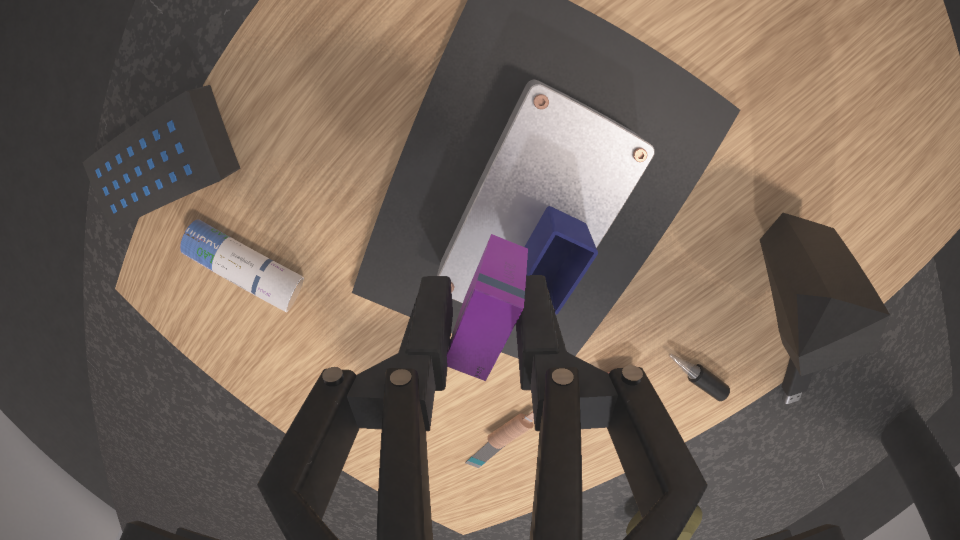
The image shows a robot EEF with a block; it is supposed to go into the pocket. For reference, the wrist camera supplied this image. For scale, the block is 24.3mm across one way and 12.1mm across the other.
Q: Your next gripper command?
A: Swing the block's rear end 4 deg right and 5 deg away from the camera, pivoting on its tip. Turn it 4 deg clockwise, as seen from its rear end. Move the block 20 mm right and 10 mm away from the camera. Then guide it straight in.
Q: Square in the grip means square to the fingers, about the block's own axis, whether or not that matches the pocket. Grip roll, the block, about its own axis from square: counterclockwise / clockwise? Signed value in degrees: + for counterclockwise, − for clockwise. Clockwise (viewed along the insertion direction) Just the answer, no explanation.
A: -22
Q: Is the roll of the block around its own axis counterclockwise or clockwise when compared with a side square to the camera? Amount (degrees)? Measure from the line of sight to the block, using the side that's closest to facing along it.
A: 10 deg clockwise
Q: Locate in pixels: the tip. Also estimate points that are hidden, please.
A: [495, 273]
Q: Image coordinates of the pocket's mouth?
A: [555, 275]
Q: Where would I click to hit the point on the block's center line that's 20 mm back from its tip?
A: [488, 305]
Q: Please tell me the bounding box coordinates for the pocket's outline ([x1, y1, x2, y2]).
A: [518, 234, 594, 312]
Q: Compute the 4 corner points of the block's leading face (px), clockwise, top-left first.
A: [491, 233], [528, 248], [498, 310], [464, 297]
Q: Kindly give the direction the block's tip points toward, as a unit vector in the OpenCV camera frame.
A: [0.13, -0.42, 0.90]
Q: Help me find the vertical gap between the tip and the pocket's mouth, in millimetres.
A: 13
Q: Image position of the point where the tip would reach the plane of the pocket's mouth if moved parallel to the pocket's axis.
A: [496, 254]
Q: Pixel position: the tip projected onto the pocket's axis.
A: [559, 295]
